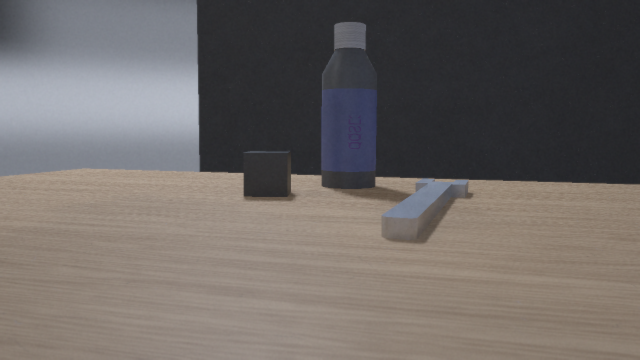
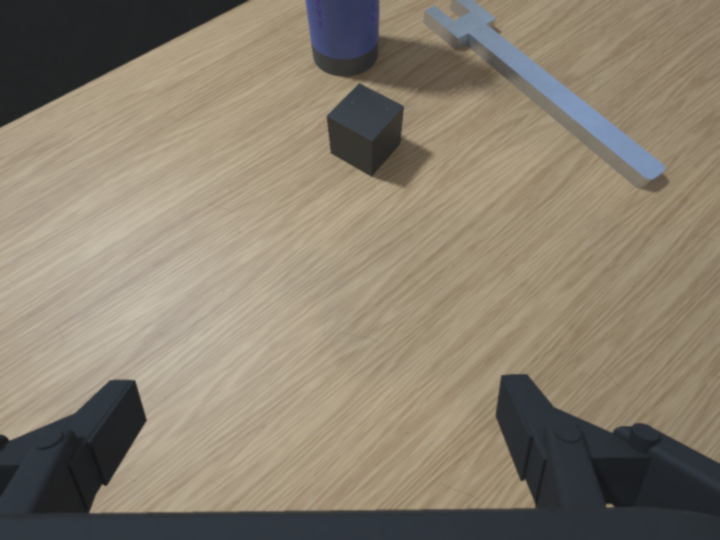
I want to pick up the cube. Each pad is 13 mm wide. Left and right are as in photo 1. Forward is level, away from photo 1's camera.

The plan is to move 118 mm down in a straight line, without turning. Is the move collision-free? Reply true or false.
false
